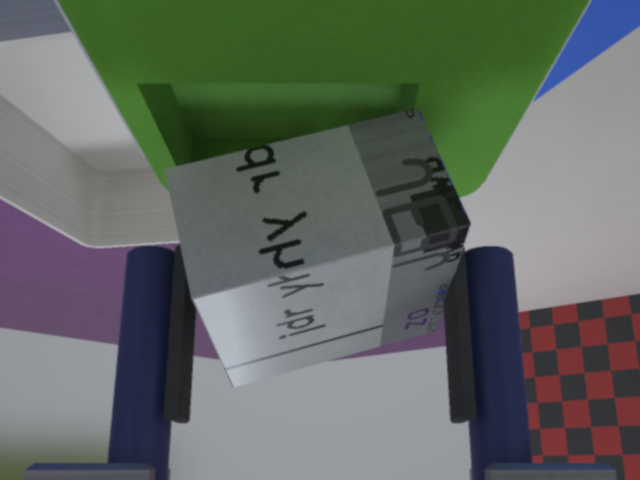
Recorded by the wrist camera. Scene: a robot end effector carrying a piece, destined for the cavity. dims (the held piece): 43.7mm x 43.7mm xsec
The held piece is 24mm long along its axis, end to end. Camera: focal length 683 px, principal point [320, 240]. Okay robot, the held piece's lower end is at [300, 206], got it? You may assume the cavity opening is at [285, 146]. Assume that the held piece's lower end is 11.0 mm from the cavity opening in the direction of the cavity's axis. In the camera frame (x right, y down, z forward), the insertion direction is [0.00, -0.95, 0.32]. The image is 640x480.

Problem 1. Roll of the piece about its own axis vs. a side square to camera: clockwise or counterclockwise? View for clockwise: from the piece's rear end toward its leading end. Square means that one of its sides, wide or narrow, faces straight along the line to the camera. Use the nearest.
Clockwise
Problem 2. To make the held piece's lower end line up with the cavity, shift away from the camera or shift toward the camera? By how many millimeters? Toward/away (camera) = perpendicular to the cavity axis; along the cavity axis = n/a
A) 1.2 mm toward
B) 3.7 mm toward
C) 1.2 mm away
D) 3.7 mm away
B
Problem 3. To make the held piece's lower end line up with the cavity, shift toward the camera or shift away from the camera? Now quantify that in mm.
3.7 mm toward
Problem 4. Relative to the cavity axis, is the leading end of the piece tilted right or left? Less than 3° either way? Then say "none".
Left
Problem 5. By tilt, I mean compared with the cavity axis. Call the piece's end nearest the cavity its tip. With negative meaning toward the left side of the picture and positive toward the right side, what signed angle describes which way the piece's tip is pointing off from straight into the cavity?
-15°
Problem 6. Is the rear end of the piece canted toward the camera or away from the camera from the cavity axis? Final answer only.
Toward
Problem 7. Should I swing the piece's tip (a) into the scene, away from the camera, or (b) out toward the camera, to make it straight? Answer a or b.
b
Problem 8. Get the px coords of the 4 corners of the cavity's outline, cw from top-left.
[136, 83], [420, 83], [391, 191], [188, 191]
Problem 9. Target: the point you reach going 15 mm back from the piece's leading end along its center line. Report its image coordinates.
[321, 272]
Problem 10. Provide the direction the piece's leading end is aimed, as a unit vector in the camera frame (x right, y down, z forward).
[-0.27, -0.84, 0.48]
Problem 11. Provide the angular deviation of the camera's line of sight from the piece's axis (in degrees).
58
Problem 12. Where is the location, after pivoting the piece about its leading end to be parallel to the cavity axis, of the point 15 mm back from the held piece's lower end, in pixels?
[299, 281]
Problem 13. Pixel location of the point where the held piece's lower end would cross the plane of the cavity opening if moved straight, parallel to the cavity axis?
[301, 155]
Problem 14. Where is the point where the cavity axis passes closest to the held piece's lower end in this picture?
[284, 199]
